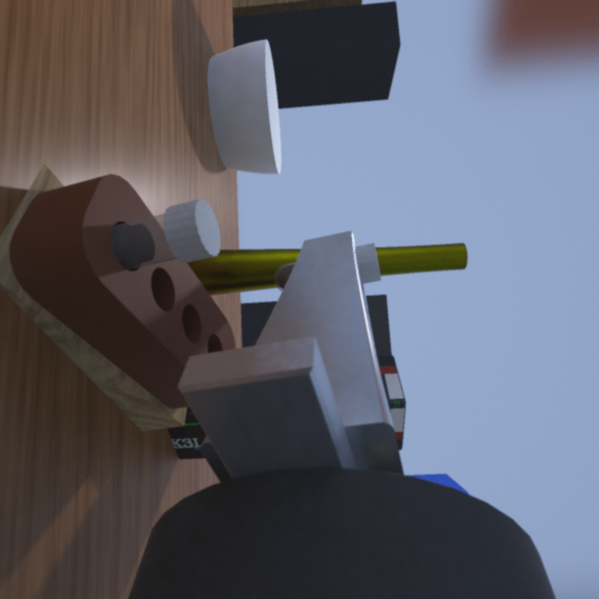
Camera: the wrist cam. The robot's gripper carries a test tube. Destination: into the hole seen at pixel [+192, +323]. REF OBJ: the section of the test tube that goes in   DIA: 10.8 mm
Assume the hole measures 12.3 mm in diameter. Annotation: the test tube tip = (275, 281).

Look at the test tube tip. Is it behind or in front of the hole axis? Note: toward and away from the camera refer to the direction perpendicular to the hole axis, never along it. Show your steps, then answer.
Tip at (275, 281), hole at (192, 323)
Gap along the axis ≈ 19.5 mm
Pushed straight in, it lands at (226, 290)
Its miss has a component of 39.2 px away from the viewer
Scale that way ≈ 1.18 px/mm
Offset = 39.2 / 1.18 = 33.2 mm
=> behind
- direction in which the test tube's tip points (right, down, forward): [-0.96, 0.18, 0.20]
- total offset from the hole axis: 34.4 mm
